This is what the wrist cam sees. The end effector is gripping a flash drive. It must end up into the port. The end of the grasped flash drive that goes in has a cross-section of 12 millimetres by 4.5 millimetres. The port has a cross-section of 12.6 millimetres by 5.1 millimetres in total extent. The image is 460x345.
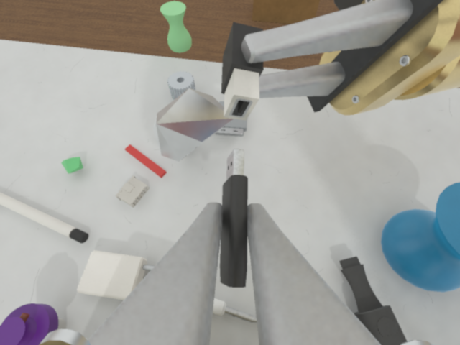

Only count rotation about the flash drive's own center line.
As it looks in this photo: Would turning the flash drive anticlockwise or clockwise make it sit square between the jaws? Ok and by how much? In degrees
15° anticlockwise
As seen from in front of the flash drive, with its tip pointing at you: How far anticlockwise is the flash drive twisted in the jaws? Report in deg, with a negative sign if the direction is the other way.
15
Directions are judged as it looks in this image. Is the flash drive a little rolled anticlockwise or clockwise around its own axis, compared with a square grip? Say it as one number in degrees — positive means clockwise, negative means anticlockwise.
15
